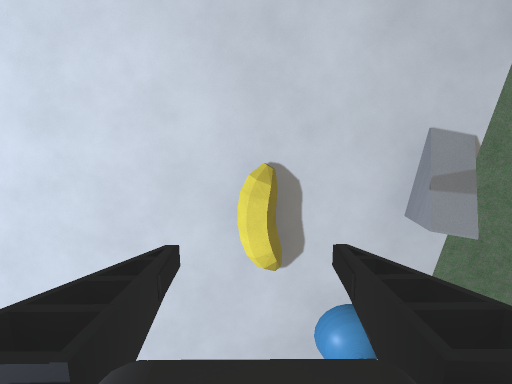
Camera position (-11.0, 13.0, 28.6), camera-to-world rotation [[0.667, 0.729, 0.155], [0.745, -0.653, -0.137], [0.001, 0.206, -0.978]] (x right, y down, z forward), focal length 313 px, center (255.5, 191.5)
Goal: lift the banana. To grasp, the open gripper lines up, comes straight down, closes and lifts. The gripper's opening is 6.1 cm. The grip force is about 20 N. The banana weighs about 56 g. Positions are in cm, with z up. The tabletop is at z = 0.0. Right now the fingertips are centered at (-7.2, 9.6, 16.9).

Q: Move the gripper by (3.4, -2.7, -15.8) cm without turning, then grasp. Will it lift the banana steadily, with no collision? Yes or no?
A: Yes

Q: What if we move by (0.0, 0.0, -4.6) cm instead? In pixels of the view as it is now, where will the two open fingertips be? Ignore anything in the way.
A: (199, 221) and (312, 220)

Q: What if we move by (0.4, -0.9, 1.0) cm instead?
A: (165, 288) and (327, 287)

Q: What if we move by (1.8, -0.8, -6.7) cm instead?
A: (217, 240) and (315, 239)
